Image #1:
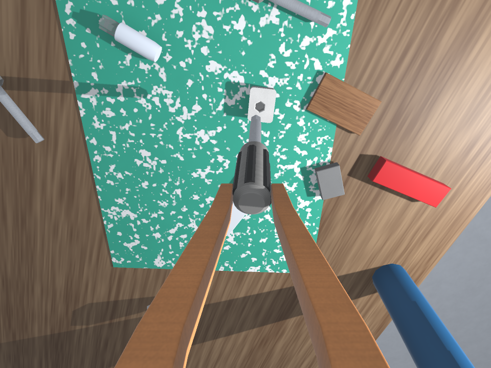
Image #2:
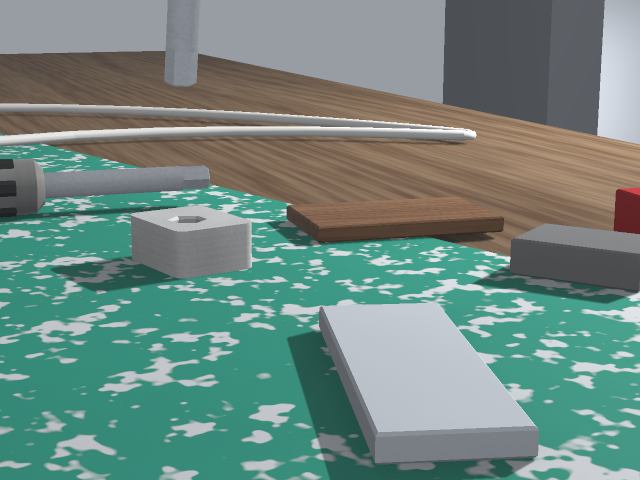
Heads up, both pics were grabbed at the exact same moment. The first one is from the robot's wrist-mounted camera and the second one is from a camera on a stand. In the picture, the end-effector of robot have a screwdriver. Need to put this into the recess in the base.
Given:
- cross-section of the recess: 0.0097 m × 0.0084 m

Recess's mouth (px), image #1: (259, 106)
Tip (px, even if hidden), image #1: (256, 119)
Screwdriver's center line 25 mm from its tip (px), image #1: (255, 131)
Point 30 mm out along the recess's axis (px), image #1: (260, 112)
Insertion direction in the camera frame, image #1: [0.00, -0.42, 0.91]
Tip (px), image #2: (180, 83)
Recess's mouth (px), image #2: (187, 219)
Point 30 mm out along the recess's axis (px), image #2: (185, 115)
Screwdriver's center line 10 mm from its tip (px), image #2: (182, 47)
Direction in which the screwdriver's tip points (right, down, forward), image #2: [-0.09, 0.93, 0.35]
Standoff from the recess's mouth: 39.4 mm
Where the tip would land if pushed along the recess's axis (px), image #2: (183, 223)
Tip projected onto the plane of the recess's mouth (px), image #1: (255, 111)
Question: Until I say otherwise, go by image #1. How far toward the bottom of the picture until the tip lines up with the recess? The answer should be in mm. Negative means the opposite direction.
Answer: -3.9
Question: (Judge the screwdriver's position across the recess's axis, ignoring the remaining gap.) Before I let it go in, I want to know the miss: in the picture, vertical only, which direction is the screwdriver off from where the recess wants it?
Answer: Down
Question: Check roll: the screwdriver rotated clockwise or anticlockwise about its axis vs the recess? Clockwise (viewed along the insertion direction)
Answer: Anticlockwise
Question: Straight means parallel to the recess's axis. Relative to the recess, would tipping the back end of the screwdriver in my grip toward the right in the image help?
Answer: Yes
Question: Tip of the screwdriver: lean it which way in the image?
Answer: Left
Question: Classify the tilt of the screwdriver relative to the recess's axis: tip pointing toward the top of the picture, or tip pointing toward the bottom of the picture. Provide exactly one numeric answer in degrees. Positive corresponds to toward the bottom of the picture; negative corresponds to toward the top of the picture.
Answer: -9
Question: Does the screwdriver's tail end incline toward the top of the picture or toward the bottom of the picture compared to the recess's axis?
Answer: Down
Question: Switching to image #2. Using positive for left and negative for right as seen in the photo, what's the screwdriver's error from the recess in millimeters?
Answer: +1.2 mm
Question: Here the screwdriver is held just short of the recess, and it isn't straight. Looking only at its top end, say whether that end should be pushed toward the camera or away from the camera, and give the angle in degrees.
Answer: Away from the camera, 9°
